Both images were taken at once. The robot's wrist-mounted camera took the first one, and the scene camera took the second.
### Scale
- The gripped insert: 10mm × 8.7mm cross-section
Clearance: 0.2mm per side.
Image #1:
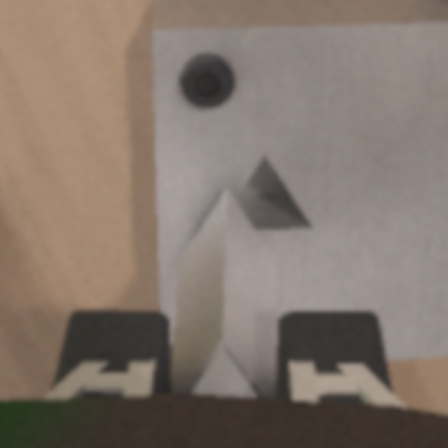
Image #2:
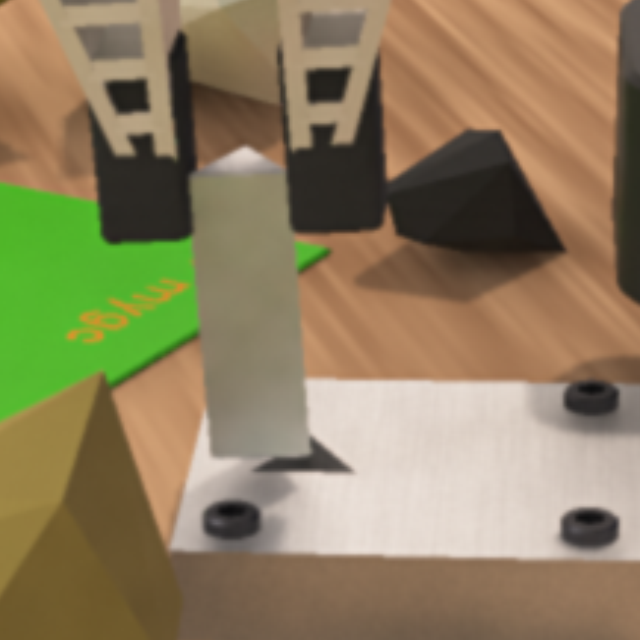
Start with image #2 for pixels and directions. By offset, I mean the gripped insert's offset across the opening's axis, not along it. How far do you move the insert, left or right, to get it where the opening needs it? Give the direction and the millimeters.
4.3 mm right

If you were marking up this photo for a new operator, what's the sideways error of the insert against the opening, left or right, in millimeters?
Left, 4.3 mm

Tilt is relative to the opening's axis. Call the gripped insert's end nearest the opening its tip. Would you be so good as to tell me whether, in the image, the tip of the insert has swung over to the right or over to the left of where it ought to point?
It has swung 3° over to the right.

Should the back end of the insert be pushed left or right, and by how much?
Right, 3°

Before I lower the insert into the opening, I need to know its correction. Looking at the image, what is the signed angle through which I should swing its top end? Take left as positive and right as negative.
-3°

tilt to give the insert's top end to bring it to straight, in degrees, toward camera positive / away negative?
+2°

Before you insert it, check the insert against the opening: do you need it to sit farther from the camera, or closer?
Farther

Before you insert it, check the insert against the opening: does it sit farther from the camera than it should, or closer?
Closer
